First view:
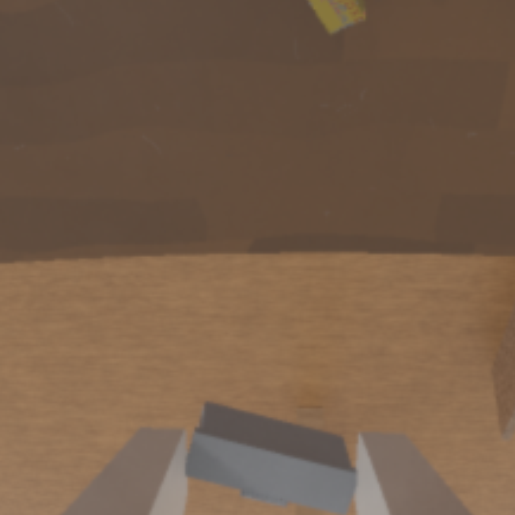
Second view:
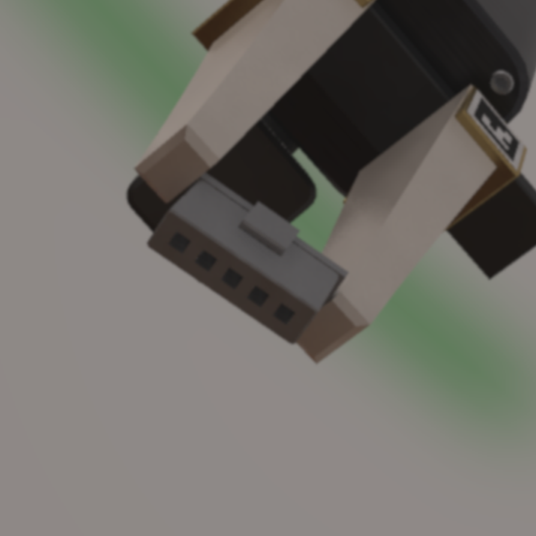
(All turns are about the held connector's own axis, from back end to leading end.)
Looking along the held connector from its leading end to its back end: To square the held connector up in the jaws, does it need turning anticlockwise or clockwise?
Clockwise
